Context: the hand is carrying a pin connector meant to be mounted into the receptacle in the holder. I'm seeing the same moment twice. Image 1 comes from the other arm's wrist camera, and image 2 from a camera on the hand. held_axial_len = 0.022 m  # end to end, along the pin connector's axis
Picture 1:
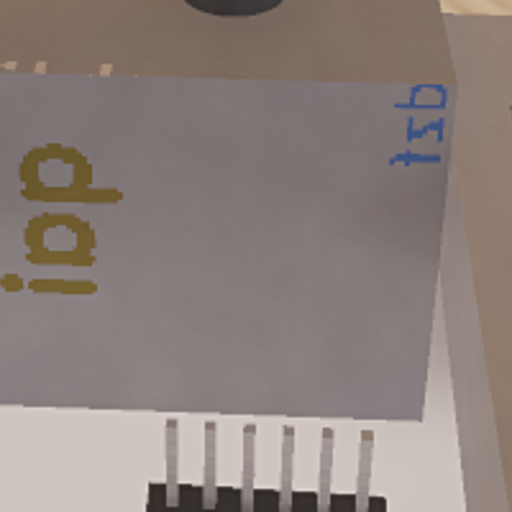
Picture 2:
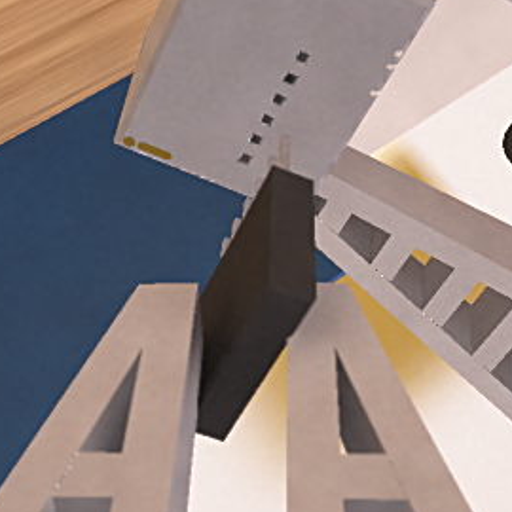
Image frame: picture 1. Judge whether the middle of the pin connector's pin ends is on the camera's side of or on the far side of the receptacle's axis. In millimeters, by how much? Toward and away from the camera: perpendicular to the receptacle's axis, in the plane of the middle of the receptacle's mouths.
0.2 mm to the far side
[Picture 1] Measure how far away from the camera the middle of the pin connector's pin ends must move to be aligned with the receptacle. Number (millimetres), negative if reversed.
-0.2
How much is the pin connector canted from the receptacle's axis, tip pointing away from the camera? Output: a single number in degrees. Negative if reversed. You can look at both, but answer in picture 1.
0
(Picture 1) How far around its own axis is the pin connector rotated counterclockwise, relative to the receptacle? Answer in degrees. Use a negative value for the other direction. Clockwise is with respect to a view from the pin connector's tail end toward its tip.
1
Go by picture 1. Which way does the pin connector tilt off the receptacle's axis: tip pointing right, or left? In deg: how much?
0 deg
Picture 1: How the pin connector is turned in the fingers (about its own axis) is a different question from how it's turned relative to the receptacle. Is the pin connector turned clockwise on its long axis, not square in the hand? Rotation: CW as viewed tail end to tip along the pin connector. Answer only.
Yes
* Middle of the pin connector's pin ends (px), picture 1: x=269, y=429
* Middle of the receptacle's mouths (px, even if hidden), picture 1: x=229, y=311
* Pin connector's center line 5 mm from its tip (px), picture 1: x=267, y=483
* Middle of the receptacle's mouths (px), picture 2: x=273, y=110
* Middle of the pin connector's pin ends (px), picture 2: x=255, y=191
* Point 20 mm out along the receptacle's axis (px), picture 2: x=266, y=239
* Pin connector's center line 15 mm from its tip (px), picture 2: x=248, y=304
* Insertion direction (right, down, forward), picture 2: [0.05, -0.58, 0.81]
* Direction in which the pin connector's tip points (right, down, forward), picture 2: [0.04, -0.58, 0.81]
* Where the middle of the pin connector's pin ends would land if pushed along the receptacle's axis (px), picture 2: x=259, y=130
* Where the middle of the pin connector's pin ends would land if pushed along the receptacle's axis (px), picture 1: x=272, y=310
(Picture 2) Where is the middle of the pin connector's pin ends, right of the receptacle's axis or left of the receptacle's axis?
Left
